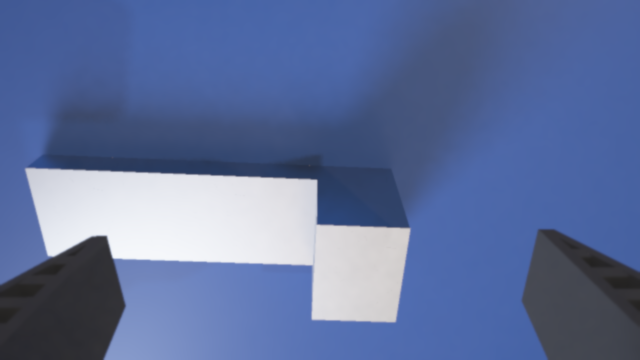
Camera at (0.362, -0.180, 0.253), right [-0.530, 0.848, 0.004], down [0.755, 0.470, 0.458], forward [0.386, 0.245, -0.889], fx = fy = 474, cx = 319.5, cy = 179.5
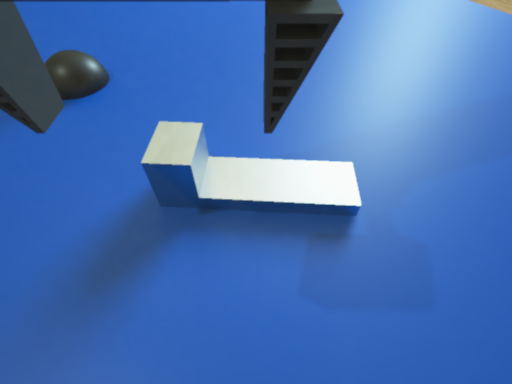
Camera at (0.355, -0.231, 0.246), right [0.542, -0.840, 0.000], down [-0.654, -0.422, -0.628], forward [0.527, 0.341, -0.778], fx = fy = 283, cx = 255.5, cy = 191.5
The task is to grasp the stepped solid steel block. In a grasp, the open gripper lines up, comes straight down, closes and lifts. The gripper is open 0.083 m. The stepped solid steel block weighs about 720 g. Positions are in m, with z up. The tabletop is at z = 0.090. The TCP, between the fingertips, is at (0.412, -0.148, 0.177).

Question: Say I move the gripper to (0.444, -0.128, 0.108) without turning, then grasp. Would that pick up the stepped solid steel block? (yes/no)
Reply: yes

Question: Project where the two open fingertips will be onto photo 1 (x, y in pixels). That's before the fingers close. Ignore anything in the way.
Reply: (207, 235) and (433, 231)

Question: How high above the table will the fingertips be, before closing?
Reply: 0.018 m
